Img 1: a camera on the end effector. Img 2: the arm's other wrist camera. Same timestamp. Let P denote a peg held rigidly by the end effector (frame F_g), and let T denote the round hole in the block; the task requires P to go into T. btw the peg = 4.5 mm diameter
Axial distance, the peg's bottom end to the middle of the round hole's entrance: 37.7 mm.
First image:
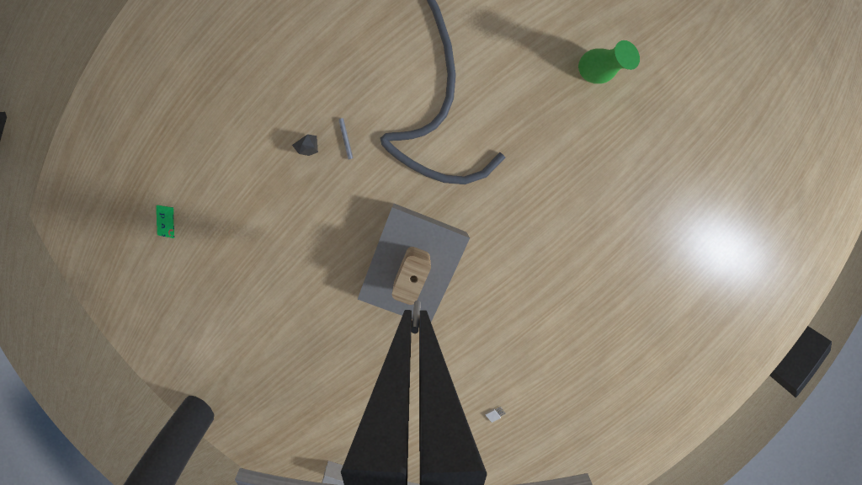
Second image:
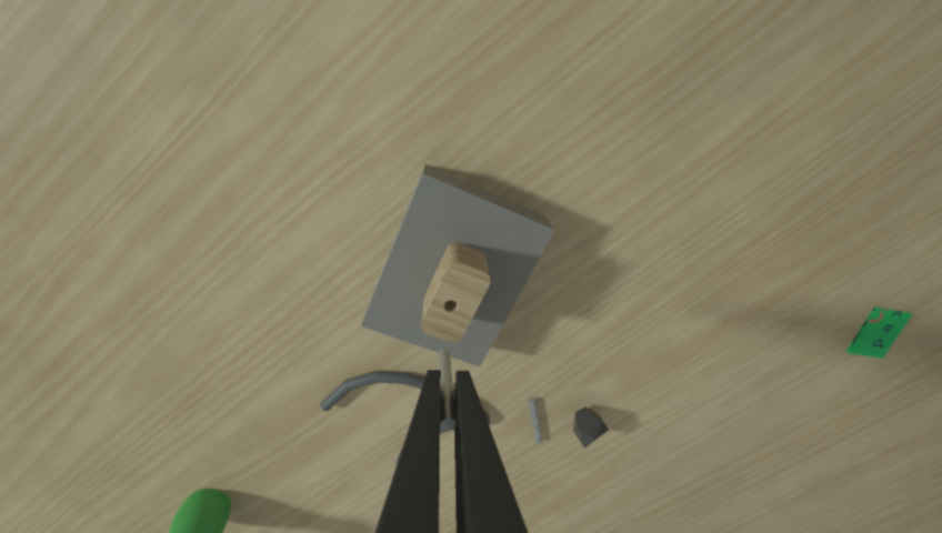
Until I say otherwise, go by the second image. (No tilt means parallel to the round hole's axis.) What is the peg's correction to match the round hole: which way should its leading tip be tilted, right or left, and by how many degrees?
Right, 3 degrees
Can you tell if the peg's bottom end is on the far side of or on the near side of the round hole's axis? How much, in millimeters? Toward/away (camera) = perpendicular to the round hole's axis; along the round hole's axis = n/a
near side, 1.6 mm
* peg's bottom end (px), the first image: (417, 303)
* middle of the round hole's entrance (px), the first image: (413, 279)
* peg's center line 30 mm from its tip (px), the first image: (415, 326)
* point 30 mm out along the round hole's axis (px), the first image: (413, 296)
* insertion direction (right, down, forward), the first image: [-0.02, -0.28, 0.96]
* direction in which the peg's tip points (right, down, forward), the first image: [0.02, -0.27, 0.96]
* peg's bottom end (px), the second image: (443, 354)
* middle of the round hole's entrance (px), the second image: (451, 306)
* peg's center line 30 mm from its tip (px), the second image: (447, 413)
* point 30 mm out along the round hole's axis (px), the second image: (451, 345)
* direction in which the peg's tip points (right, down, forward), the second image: [-0.09, -0.41, 0.91]
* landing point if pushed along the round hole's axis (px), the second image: (444, 303)
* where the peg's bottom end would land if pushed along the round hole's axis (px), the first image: (417, 281)
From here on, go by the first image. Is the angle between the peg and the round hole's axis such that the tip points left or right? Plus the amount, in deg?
right, 3°
